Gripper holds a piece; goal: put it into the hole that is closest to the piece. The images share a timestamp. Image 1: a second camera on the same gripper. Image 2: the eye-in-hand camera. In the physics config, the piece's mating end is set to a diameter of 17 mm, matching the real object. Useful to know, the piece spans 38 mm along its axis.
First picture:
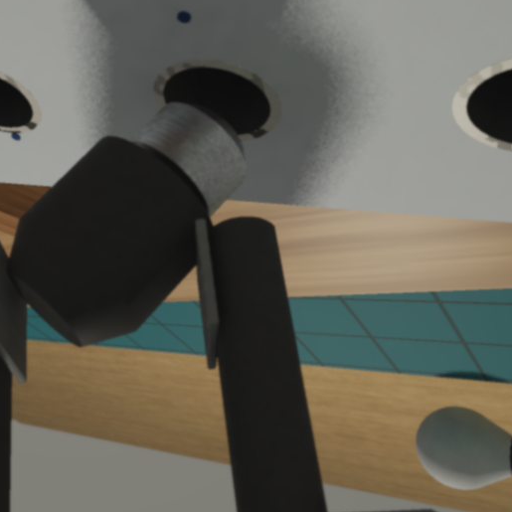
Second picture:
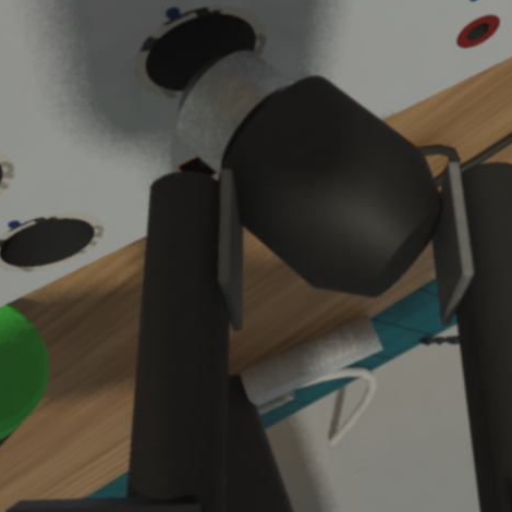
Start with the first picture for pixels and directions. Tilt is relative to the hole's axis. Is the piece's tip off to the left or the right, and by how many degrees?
The right, 25°
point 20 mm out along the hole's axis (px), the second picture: x=246, y=160
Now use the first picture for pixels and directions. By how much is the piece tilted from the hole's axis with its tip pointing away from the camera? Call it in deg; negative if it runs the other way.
-5
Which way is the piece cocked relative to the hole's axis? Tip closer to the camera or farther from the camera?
closer
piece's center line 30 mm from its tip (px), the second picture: x=361, y=213
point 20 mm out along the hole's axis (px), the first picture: x=184, y=208
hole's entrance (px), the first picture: x=215, y=103
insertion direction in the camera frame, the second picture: [-0.37, -0.80, 0.47]
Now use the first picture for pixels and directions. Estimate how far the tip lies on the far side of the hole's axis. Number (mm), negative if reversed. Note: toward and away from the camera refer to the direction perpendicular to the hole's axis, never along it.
-1
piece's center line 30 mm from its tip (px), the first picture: x=82, y=268
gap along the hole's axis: 6 mm
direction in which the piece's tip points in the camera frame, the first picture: [0.68, -0.68, 0.26]
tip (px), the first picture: x=212, y=134
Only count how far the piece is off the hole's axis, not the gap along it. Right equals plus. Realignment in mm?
-1 mm
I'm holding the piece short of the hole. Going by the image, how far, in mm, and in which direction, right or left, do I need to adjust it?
1 mm, left
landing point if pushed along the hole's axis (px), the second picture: x=195, y=58
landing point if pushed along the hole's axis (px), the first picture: x=222, y=102
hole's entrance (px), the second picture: x=201, y=54
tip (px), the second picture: x=208, y=89
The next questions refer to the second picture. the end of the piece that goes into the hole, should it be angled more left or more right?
right
